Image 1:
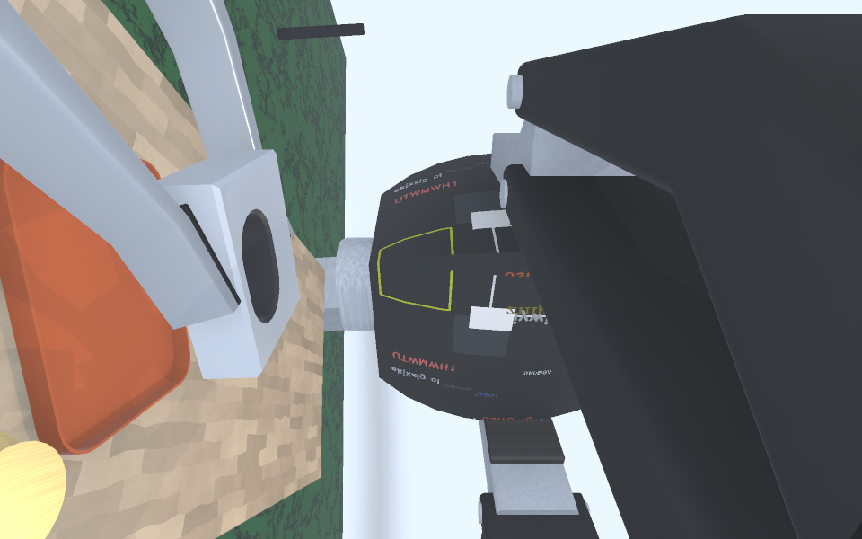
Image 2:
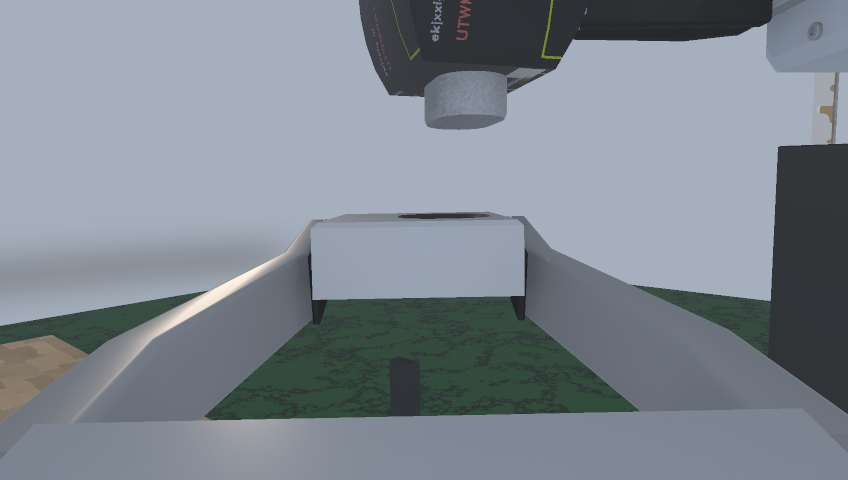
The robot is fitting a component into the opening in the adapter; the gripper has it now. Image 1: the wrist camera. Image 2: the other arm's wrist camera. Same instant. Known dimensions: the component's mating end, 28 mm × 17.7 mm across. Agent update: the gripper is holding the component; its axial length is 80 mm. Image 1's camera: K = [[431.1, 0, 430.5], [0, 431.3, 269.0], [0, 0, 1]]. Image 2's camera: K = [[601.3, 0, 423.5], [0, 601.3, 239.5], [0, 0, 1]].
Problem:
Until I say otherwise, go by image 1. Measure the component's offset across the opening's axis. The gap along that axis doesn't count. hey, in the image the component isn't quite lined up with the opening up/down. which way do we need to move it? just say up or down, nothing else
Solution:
up

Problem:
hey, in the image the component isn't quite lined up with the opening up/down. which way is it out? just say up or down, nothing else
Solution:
down

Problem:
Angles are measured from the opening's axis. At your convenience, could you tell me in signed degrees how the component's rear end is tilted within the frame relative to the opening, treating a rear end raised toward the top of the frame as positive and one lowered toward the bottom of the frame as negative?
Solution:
-2°

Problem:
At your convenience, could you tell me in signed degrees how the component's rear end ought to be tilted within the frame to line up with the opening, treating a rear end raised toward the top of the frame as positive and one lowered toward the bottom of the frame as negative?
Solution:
+2°

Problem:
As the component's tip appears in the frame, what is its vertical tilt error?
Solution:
Tip tilted up

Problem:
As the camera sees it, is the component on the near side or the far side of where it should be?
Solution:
the near side
